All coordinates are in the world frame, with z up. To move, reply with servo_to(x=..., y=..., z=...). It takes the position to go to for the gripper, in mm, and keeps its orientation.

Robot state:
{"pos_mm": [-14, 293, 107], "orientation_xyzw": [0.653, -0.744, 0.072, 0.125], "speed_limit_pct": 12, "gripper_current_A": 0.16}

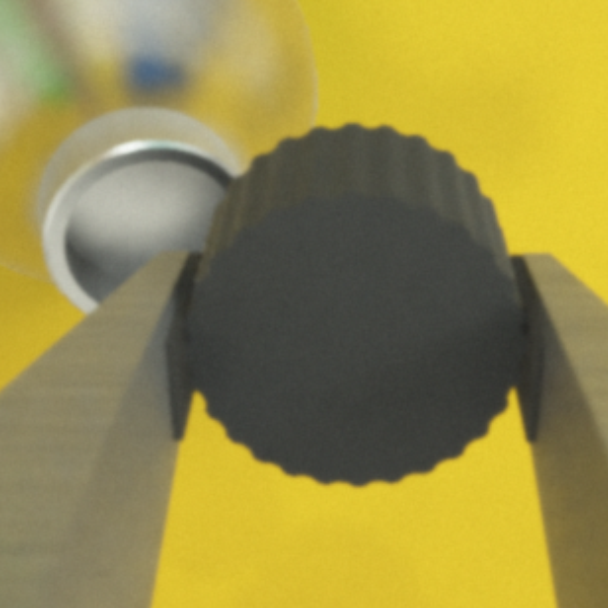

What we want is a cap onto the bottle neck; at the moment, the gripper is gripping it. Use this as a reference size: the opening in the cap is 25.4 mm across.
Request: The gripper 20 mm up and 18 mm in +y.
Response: servo_to(x=-14, y=311, z=127)
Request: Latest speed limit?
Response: 12%
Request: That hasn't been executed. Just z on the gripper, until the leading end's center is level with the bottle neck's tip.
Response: servo_to(x=-14, y=293, z=92)
